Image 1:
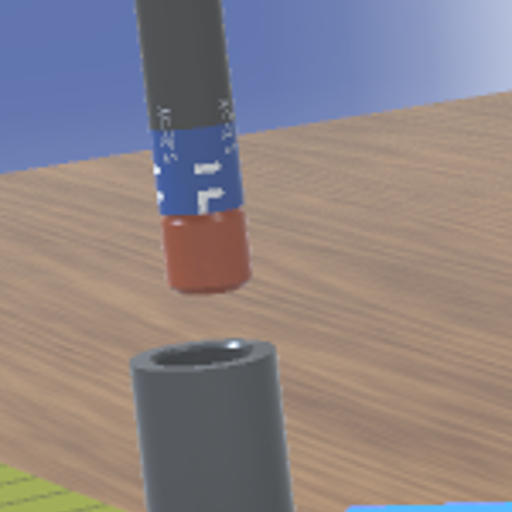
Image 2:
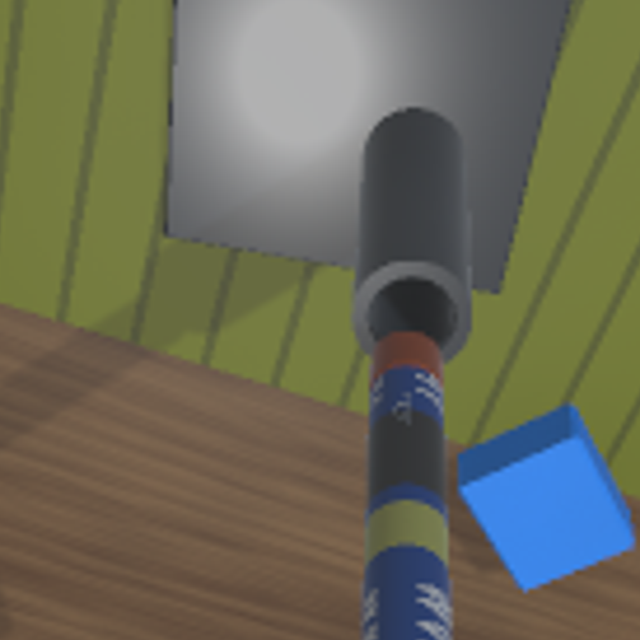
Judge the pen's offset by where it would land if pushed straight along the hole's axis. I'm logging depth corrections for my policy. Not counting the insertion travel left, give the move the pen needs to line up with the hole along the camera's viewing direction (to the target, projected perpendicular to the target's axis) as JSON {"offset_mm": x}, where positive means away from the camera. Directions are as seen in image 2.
{"offset_mm": -2}
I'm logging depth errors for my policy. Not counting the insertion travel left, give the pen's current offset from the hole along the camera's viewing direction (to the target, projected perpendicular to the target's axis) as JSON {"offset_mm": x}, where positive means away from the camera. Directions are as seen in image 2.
{"offset_mm": 2}
